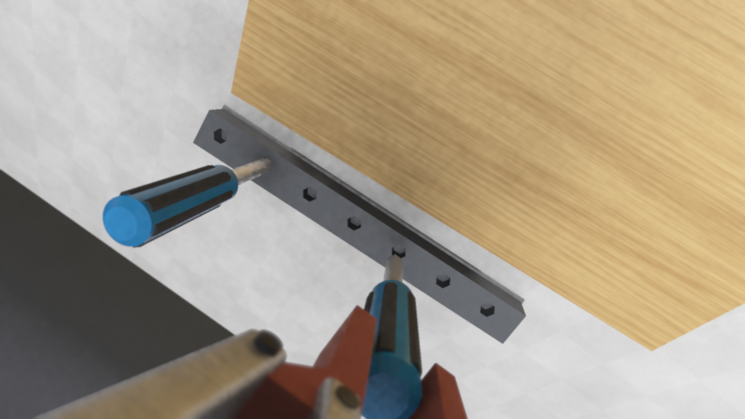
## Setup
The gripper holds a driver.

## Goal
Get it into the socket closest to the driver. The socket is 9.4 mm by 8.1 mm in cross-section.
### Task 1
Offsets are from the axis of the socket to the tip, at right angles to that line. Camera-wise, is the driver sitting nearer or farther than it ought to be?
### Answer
nearer
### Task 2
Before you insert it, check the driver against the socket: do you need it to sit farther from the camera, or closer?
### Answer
Farther
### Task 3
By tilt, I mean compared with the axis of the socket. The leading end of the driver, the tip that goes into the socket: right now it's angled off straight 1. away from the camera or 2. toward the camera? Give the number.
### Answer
1
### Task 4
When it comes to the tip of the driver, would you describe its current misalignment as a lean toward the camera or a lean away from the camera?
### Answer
Away
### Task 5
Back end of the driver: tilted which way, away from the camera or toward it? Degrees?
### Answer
Toward the camera, 8°
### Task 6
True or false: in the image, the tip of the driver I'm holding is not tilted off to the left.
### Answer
False
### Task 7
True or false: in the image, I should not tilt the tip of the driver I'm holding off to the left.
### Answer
True
